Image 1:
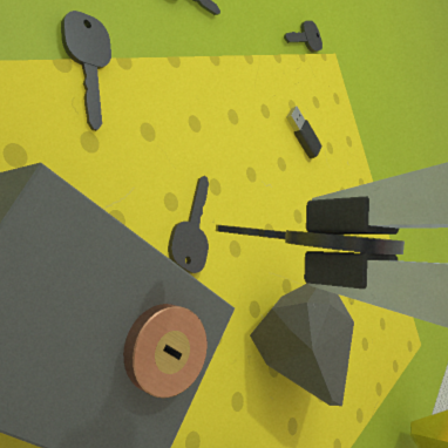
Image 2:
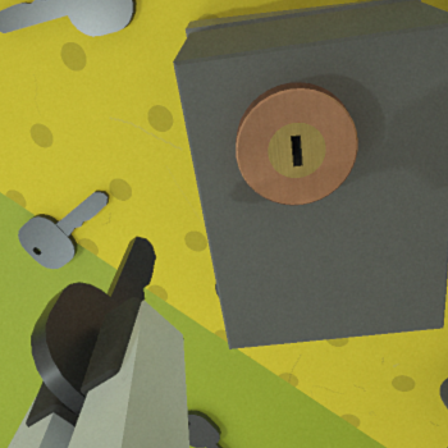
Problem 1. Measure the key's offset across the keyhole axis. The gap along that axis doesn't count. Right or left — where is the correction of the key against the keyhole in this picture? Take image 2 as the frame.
Right
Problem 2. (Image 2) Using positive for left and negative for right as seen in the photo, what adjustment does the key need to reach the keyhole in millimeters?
-31.7 mm
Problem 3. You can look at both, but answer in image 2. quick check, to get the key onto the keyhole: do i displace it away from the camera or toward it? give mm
toward the camera, 21.9 mm
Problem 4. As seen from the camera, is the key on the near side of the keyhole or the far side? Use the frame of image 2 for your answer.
far
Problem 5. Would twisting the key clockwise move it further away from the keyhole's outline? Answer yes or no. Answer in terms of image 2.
No
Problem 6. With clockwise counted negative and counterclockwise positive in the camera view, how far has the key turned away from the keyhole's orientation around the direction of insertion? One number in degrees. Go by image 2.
+30°
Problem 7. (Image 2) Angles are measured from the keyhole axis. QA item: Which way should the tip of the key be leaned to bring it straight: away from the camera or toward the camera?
The tip should be leaned 5° toward the camera.
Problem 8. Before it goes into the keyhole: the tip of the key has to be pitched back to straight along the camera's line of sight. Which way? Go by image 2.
Toward the lens
